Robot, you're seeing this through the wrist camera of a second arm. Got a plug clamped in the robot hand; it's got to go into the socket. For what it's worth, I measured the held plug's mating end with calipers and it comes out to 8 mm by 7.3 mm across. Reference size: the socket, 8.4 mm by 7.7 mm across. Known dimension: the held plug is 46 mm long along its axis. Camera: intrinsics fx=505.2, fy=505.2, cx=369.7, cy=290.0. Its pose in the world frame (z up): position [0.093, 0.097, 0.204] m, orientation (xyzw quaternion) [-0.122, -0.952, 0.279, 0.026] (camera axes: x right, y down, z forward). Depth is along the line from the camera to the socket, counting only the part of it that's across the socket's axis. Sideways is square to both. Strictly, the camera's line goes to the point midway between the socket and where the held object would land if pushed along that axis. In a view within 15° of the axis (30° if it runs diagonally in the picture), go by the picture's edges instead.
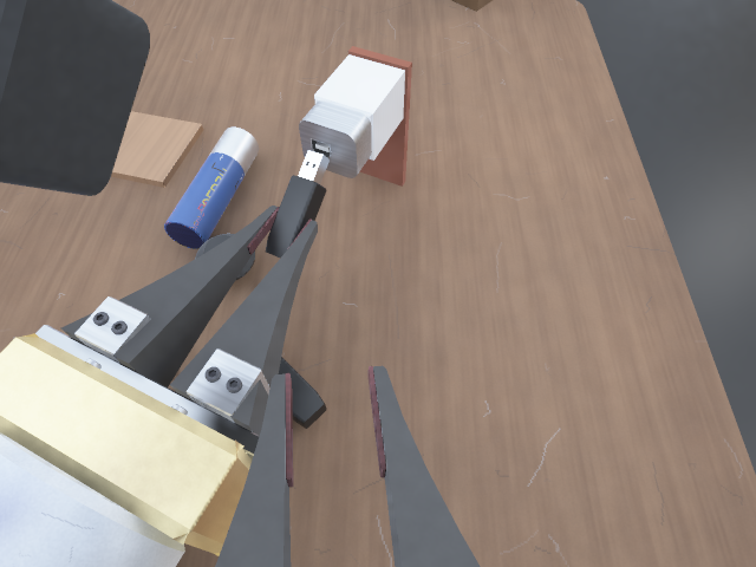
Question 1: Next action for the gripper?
Tilt the plug's tail end 16° left and 27° towards the camera, pivoting on its tip. Turn it 11° clockwise, as seen from its tail end. Shift the plug 1 mm left and 1 mm towards the camera. Then push it straight in.
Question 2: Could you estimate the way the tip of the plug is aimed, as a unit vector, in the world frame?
[-0.56, -0.65, 0.52]
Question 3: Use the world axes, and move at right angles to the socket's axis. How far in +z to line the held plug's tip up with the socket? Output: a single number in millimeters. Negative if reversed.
1
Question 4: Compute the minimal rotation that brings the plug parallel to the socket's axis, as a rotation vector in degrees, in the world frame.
[24, -20, 0]
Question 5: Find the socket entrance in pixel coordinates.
[321, 149]
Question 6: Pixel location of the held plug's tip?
[320, 155]
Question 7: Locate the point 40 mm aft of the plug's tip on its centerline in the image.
[285, 244]
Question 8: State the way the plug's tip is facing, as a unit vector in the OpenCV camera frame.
[0.37, -0.93, -0.03]
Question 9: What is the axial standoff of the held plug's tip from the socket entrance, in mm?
2 mm
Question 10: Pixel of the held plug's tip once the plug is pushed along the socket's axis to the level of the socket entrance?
[322, 151]
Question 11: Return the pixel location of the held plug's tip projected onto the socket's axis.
[318, 152]
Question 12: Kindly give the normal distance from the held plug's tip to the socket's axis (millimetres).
1 mm
